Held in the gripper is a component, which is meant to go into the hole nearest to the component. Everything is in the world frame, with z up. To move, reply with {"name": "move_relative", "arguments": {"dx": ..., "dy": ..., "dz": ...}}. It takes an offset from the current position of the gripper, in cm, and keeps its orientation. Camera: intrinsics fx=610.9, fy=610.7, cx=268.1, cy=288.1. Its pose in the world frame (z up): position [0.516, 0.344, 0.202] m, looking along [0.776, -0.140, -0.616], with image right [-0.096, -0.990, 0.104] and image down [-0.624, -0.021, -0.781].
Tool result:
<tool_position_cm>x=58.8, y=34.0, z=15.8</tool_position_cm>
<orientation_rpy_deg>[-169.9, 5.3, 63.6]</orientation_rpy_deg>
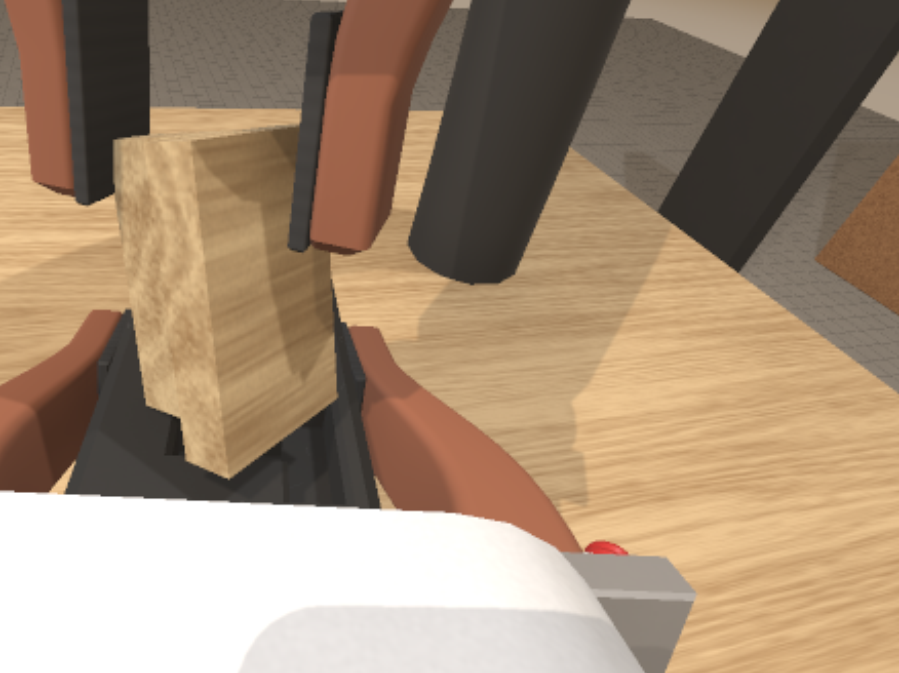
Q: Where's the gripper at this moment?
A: x=58.8, y=34.0, z=15.8

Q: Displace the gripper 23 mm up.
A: {"name": "move_relative", "arguments": {"dx": 0.0, "dy": 0.0, "dz": 2.3}}
